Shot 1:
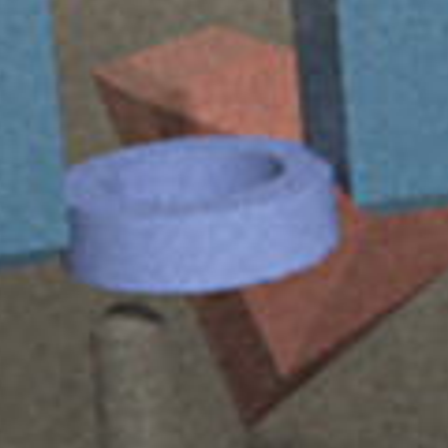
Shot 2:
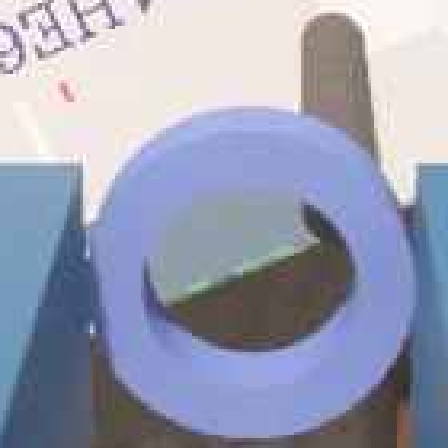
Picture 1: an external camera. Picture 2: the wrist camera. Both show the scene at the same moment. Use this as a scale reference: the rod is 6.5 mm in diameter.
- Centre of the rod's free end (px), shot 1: (126, 307)
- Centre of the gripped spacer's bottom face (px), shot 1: (200, 249)
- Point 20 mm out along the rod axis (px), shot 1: (105, 79)
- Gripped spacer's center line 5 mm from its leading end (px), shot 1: (195, 193)
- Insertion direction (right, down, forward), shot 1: [0.07, 0.99, 0.15]
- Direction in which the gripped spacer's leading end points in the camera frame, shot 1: [0.07, 0.99, 0.15]
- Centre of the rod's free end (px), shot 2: (344, 215)
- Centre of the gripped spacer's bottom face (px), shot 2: (251, 257)
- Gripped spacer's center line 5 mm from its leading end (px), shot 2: (250, 281)
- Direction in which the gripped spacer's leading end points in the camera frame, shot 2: [0.00, -0.38, 0.92]
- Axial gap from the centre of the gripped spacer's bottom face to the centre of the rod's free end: 3.5 mm
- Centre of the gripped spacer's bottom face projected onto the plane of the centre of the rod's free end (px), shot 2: (252, 241)
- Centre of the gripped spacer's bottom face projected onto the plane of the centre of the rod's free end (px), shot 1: (203, 288)
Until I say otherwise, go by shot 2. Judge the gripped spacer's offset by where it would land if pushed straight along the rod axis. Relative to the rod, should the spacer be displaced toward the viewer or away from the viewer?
Toward the viewer
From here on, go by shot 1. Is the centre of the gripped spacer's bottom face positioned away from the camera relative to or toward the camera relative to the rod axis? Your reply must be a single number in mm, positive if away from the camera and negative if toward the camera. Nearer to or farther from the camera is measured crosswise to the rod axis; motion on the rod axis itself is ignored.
+3.0
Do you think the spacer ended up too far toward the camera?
No
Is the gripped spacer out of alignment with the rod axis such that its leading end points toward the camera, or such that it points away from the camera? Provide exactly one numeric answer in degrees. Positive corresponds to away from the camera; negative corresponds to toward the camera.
0.0
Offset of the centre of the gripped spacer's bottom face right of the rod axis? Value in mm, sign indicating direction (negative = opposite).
+6.7
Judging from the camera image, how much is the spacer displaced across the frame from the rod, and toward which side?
6.7 mm toward the right
